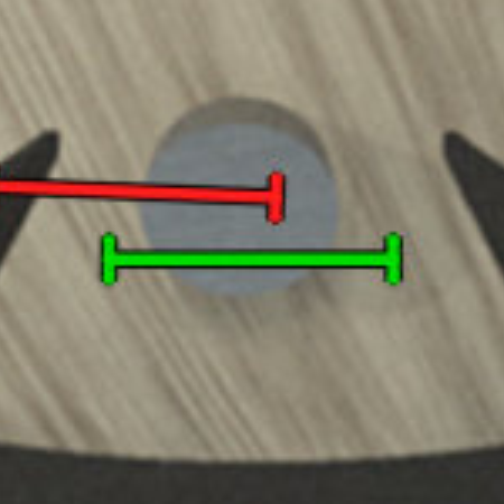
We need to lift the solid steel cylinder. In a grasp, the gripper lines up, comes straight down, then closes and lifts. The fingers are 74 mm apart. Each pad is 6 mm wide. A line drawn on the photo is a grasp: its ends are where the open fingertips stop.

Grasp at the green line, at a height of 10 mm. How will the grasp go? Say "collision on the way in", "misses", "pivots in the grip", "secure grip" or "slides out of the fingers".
slides out of the fingers
